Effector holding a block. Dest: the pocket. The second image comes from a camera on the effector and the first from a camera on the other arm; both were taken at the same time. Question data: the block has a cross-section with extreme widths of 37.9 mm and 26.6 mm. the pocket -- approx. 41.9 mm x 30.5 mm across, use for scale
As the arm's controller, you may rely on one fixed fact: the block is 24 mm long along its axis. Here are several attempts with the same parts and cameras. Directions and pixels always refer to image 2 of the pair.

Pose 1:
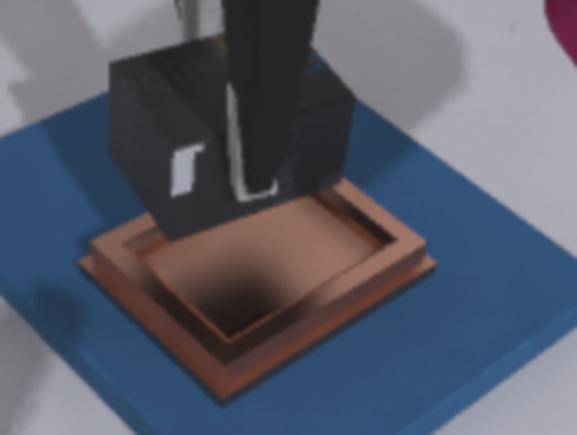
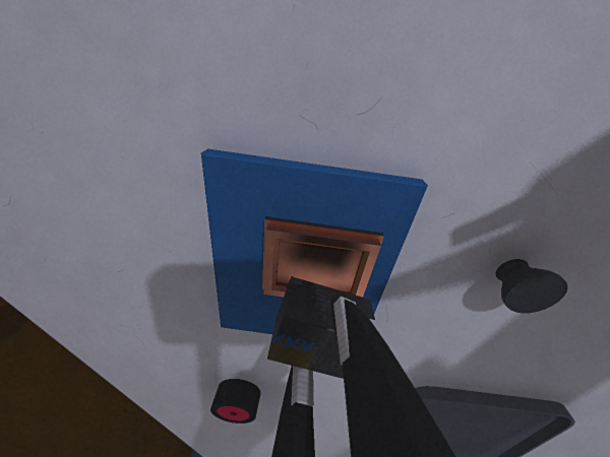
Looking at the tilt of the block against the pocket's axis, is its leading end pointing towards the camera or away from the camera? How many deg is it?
4° away
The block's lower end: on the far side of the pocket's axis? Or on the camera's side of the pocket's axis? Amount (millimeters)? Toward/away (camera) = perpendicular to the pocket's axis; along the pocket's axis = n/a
8.1 mm to the far side
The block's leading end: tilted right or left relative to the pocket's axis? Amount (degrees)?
0°
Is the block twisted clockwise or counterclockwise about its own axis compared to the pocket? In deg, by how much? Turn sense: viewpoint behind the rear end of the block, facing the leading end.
10° clockwise
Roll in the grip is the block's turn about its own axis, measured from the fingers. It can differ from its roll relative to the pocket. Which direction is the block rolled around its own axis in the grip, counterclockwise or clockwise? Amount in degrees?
12° counterclockwise
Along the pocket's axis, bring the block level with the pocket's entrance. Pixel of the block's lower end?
[322, 284]
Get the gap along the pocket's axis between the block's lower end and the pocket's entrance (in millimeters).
16.1

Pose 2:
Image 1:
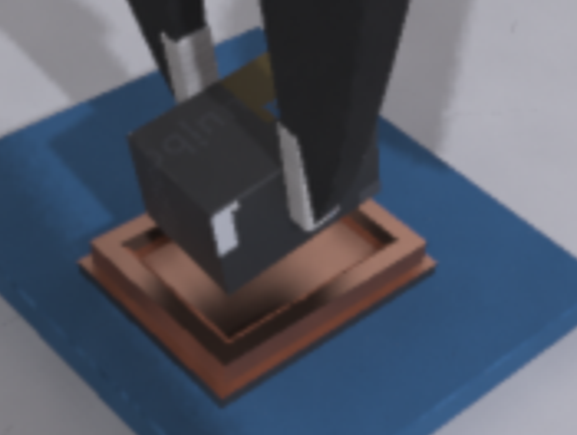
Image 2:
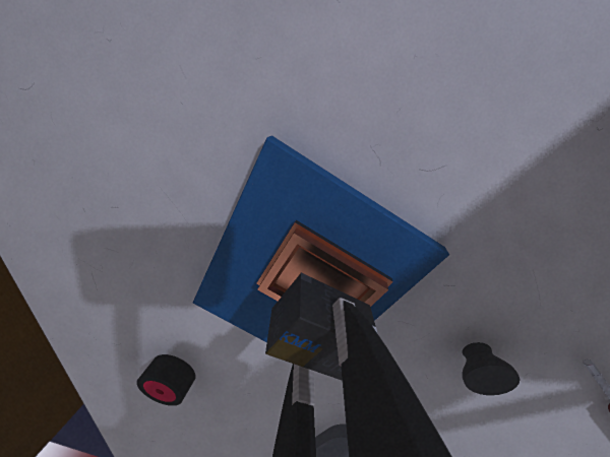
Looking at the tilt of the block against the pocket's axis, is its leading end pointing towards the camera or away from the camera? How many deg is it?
4° towards
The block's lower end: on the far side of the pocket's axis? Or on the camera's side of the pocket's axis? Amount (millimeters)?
1.1 mm to the camera's side
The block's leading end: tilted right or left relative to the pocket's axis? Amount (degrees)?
10° left
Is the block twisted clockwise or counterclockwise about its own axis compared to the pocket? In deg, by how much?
2° clockwise
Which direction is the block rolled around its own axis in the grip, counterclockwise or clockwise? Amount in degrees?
2° clockwise
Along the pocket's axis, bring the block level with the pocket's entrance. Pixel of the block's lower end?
[323, 289]
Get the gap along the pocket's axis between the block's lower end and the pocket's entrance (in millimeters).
12.4

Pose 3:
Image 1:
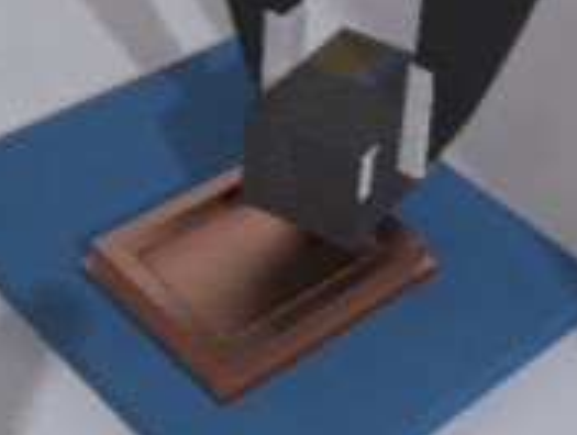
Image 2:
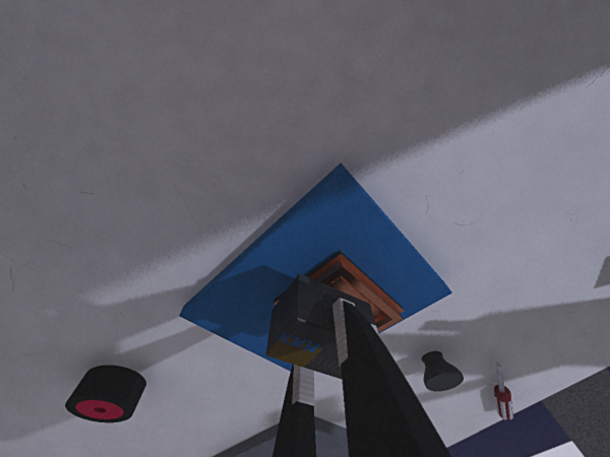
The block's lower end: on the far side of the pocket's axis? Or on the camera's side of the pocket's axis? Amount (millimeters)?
18.2 mm to the camera's side
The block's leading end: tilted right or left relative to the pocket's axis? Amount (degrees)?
3° right
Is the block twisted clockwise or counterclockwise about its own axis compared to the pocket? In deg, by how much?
17° counterclockwise
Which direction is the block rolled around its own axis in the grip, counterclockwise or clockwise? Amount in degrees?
0°
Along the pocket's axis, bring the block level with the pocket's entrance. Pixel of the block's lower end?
[319, 295]
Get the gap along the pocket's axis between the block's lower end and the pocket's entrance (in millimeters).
6.7

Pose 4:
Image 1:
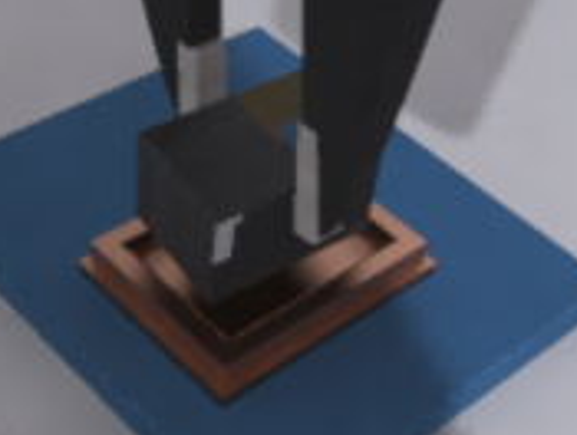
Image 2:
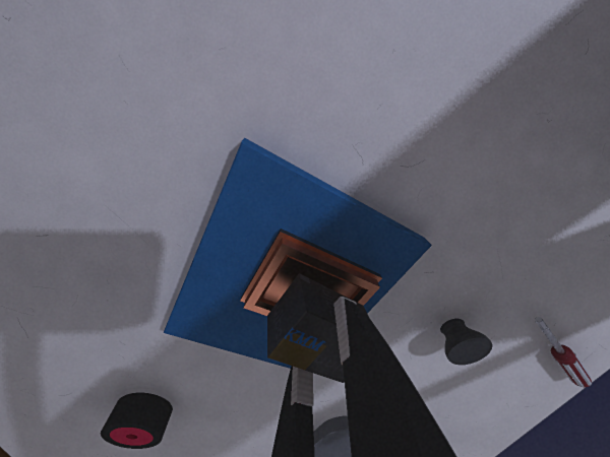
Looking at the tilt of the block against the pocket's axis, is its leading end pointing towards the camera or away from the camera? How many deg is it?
4° away
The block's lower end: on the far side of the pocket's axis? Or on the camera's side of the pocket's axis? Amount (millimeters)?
1.8 mm to the far side
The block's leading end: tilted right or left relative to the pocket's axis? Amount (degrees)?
5° left
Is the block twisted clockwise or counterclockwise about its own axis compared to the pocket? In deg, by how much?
5° clockwise
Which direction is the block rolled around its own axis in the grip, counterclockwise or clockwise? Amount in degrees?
6° clockwise
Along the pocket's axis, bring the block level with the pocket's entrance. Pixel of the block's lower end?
[315, 299]
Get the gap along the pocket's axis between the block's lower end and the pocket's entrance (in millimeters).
6.4

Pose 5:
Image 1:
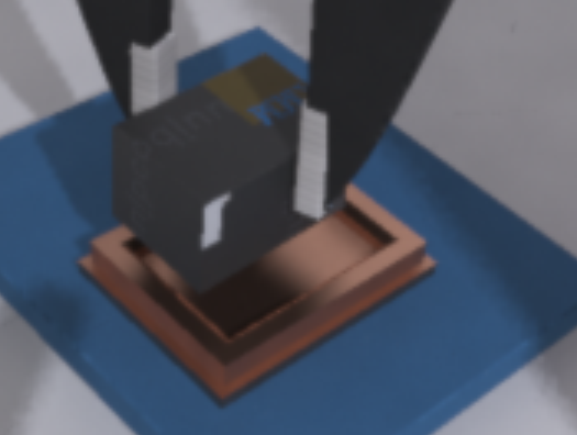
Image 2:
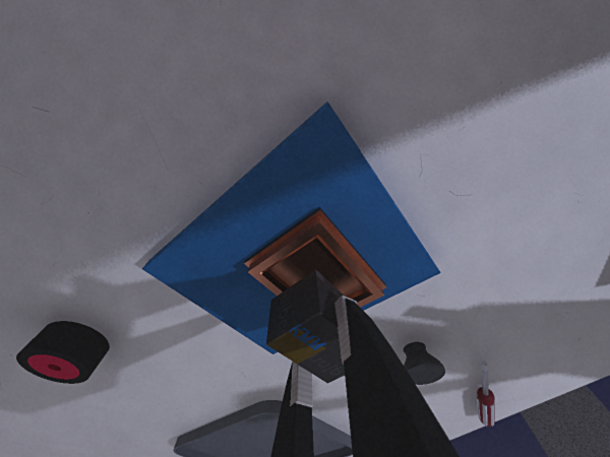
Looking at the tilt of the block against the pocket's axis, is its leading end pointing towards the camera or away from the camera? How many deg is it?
2° away
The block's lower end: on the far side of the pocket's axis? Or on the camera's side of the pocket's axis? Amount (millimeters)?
6.7 mm to the far side
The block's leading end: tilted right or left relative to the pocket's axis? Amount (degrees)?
2° left
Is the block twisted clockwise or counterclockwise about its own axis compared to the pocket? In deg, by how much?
2° counterclockwise
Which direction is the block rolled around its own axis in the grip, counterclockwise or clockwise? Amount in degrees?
20° clockwise
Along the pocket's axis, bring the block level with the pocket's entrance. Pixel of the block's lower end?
[318, 293]
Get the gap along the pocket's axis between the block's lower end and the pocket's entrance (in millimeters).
8.3

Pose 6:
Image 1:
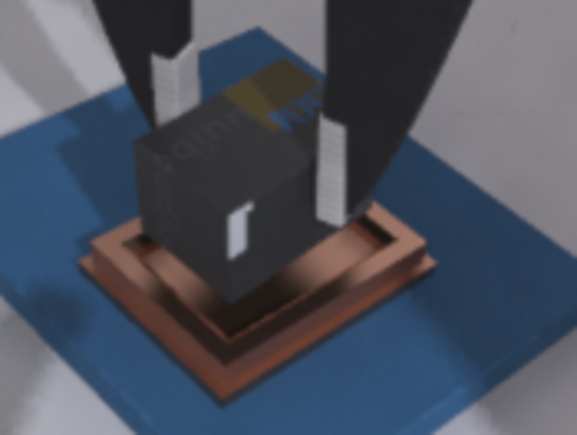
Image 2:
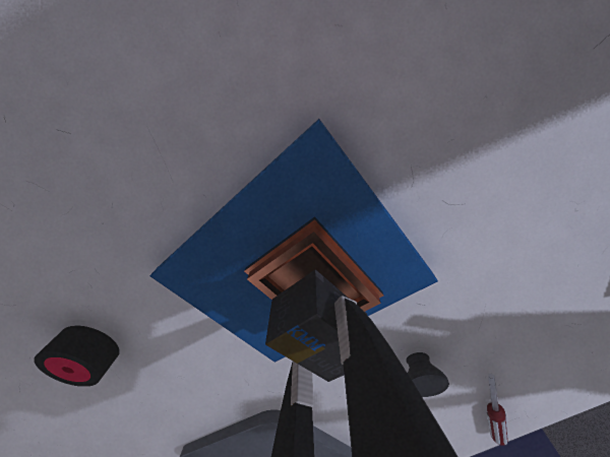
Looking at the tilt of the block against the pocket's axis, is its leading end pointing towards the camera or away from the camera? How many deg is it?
2° towards
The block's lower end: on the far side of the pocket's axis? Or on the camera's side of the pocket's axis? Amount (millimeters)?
1.1 mm to the far side
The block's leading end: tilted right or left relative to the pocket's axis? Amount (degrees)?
2° left
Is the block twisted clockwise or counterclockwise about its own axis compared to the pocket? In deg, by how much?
2° counterclockwise
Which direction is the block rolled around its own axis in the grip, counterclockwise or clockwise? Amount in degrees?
18° clockwise
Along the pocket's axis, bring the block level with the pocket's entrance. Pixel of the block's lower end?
[320, 293]
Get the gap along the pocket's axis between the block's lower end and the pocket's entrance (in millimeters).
8.5
